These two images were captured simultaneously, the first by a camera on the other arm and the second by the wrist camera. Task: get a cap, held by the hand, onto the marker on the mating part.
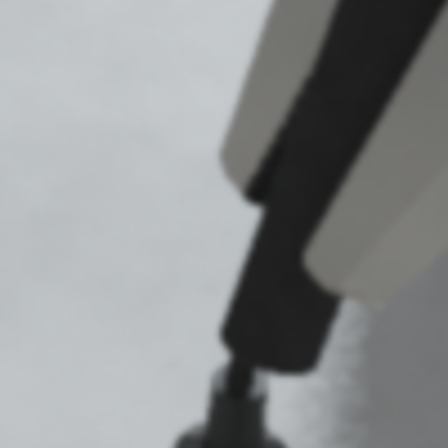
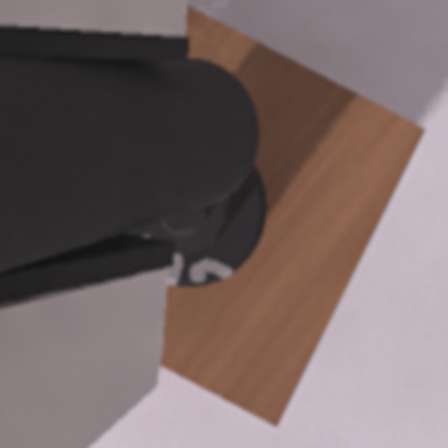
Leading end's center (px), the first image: (267, 351)
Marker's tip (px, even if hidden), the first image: (245, 328)
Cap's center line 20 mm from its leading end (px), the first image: (332, 175)
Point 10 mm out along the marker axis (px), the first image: (254, 251)
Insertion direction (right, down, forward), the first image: [-0.04, 0.72, 0.69]
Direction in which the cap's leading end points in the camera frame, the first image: [-0.28, 0.82, 0.50]
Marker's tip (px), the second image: (177, 216)
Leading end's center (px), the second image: (189, 132)
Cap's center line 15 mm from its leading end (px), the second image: (99, 145)
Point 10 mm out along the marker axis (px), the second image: (167, 222)
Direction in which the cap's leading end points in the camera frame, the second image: [0.26, 0.05, 0.96]
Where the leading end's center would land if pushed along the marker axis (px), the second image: (190, 133)
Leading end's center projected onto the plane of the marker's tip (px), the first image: (265, 364)
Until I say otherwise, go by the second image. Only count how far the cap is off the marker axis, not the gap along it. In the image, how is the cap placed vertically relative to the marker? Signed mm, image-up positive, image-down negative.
+6 mm
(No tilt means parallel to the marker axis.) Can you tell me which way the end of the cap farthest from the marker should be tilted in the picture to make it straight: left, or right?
Right
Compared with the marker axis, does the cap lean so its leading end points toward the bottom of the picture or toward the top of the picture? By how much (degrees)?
5° up
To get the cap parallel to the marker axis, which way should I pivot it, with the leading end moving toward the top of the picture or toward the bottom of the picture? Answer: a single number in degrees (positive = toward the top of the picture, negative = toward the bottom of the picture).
-5
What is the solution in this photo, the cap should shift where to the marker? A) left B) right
A
